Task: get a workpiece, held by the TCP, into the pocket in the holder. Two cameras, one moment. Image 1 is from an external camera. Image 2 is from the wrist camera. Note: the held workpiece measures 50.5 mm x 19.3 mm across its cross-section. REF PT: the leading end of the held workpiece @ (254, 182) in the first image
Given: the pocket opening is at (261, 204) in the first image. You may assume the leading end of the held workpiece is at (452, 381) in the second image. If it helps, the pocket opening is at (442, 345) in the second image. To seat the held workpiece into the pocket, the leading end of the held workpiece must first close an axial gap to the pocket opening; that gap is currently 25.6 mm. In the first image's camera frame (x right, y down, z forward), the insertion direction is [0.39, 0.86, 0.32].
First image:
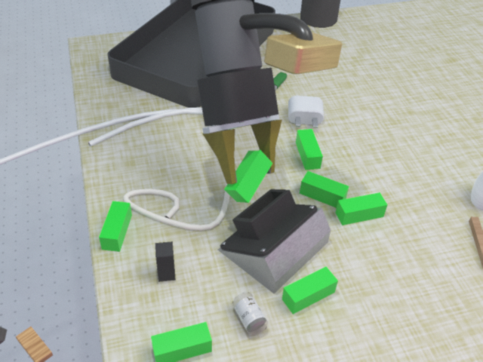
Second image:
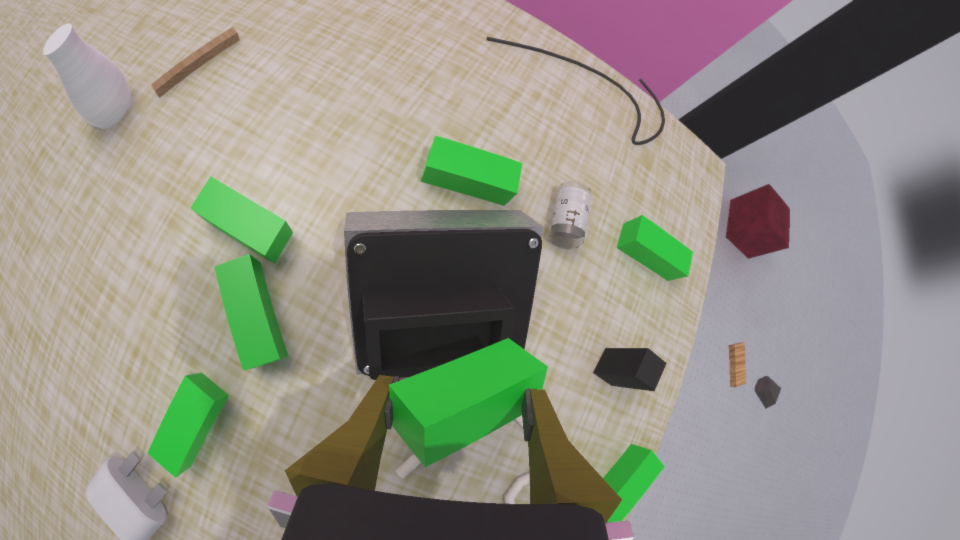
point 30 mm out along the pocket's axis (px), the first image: (250, 179)
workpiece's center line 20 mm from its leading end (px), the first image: (242, 170)
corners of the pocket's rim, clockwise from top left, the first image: (238, 217), (270, 191), (283, 192), (250, 218)
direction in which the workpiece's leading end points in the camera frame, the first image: [0.61, 0.61, 0.50]
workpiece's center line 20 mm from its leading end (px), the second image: (488, 414)
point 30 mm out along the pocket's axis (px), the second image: (460, 394)
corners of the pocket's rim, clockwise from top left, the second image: (378, 330), (502, 319), (497, 357), (381, 370)
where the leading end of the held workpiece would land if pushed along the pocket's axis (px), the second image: (438, 340)
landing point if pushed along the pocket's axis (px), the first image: (264, 203)
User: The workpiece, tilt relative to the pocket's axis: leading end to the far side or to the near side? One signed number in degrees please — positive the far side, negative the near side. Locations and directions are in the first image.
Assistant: 13
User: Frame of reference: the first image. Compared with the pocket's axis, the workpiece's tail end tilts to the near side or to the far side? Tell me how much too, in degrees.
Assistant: near side, 13°
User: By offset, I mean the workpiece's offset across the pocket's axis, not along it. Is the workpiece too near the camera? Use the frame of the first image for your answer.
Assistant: Yes
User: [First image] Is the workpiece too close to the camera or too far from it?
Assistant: Too close
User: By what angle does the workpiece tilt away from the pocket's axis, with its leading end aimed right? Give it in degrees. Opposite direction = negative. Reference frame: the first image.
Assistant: 18
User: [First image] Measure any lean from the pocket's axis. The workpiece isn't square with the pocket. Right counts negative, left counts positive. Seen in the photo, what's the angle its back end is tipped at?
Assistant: 18°
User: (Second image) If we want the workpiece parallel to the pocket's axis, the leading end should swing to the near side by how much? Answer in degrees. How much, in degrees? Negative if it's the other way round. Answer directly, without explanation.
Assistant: -7
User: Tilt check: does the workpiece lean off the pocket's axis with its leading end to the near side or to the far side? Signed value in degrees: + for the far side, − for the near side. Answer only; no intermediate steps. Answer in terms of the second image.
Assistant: -7
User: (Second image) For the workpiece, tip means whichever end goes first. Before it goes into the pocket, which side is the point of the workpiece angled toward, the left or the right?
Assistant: It's angled toward the left.
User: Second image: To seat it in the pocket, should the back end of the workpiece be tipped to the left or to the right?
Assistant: left
